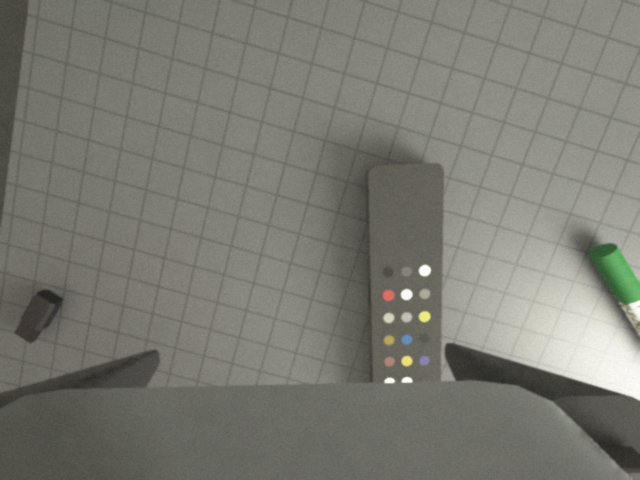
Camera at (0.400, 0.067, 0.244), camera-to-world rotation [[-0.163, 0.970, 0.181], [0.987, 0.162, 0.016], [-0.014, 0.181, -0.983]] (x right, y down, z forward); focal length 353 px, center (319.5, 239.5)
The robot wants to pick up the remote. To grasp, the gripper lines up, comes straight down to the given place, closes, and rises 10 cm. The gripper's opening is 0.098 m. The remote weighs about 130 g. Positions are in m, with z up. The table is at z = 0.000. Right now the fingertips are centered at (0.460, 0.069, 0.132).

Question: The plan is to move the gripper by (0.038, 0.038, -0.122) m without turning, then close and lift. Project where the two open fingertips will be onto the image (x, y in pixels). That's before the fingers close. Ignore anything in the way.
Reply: (287, 326) and (427, 322)

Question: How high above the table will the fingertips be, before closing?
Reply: 0.010 m

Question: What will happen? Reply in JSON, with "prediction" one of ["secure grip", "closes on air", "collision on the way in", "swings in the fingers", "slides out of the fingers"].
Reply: {"prediction": "collision on the way in"}

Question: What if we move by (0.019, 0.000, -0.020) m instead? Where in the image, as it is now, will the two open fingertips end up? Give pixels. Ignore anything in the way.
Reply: (178, 374) and (417, 369)

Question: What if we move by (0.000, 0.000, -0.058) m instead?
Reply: (212, 298) and (406, 293)

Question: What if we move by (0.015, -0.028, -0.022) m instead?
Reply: (115, 351) and (352, 345)

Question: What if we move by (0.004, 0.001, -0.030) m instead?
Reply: (192, 331) and (420, 325)

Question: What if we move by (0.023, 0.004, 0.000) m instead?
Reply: (164, 416) and (439, 411)

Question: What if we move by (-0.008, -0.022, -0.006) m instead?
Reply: (107, 318) and (381, 311)

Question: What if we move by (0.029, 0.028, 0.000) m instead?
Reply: (229, 440) and (502, 435)

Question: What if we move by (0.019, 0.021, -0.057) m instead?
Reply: (247, 340) and (438, 335)
